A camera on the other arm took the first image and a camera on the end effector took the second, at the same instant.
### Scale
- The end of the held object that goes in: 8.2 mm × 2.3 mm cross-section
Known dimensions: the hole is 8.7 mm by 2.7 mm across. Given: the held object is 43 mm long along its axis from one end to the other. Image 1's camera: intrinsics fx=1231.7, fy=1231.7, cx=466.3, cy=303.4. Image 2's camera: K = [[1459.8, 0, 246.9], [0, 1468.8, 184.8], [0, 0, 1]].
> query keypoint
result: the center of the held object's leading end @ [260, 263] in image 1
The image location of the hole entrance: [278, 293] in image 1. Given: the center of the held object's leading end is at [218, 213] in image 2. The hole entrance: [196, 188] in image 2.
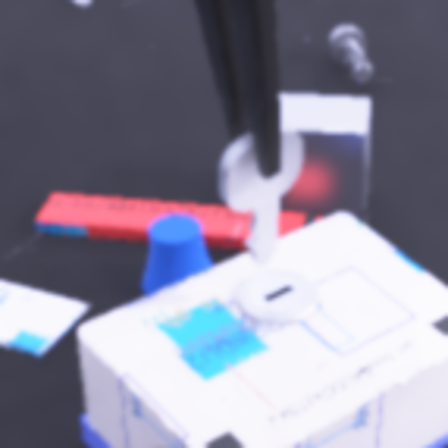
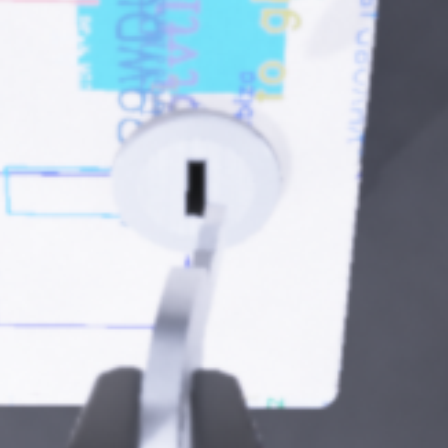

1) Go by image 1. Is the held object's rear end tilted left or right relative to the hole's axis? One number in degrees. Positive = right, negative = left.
-0.1
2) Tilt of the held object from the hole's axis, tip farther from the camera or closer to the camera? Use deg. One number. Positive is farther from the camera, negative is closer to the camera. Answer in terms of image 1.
10.1
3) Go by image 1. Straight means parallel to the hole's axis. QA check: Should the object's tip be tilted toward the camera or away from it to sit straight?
The tip should be tilted 10.1° toward the camera.
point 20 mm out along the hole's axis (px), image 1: [279, 230]
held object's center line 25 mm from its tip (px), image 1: [261, 192]
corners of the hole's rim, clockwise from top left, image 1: [261, 297], [288, 284], [295, 289], [267, 303]
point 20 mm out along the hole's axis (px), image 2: [195, 293]
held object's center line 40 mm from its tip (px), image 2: [162, 431]
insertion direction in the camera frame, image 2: [-0.02, -0.58, 0.82]
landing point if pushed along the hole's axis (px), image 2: [218, 164]
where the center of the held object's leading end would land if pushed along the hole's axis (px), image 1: [260, 293]
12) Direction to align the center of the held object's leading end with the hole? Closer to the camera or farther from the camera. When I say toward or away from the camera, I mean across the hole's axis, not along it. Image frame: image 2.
farther
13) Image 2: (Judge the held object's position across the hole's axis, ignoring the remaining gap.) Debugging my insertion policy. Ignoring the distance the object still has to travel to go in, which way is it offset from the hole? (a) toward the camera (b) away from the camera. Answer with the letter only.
a
